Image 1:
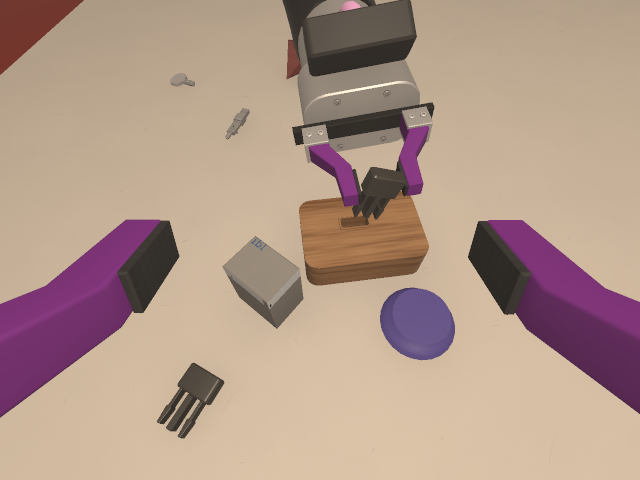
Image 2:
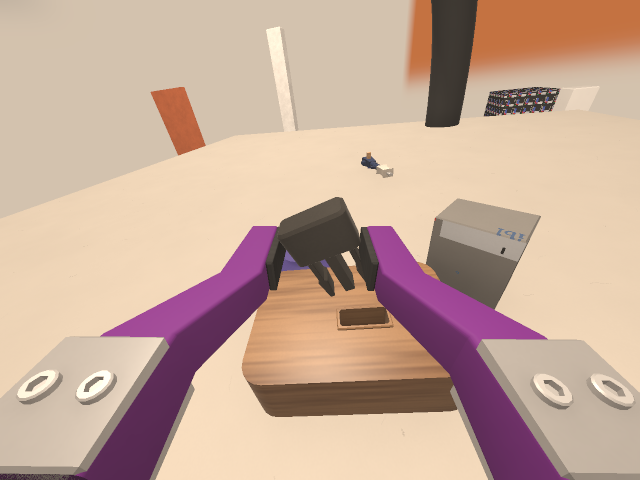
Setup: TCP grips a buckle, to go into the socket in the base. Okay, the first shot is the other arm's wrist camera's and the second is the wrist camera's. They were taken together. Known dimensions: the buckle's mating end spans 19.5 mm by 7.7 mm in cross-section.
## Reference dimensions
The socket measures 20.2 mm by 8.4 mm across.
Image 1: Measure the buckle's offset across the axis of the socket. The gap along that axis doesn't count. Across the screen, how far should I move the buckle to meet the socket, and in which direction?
6.1 mm to the left

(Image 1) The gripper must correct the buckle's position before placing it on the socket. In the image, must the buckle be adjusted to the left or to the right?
To the left

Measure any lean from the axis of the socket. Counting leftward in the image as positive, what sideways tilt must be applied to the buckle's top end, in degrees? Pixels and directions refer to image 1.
17°

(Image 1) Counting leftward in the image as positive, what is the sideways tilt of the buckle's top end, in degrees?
-17°

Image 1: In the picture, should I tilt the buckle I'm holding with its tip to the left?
No

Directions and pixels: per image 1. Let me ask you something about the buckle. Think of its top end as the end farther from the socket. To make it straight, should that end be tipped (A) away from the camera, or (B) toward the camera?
B

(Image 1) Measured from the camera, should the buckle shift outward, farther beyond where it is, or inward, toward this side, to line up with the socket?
Outward
